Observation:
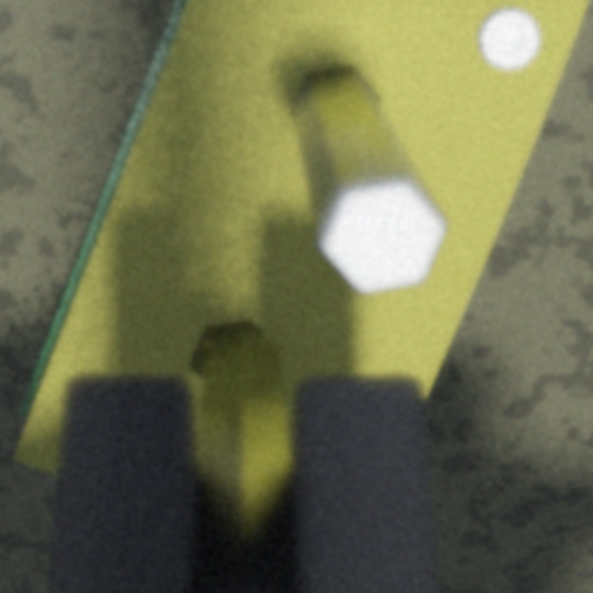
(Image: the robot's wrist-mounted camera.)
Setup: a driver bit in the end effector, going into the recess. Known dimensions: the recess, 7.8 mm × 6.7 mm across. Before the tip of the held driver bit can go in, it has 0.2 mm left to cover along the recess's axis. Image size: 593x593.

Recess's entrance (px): [234, 358]
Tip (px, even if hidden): [242, 362]
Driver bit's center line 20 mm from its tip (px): [243, 463]
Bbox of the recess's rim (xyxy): [190, 320, 277, 396]
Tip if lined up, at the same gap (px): [234, 359]
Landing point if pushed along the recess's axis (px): [242, 362]

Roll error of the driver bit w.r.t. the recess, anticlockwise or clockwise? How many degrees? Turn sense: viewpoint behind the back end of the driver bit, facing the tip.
21 deg anticlockwise

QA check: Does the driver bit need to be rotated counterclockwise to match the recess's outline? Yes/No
No

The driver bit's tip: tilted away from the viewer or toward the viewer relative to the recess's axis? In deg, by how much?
1 deg away

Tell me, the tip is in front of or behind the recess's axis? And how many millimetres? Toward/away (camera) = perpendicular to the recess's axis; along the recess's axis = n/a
0 mm
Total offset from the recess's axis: 1 mm
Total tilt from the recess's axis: 1 deg
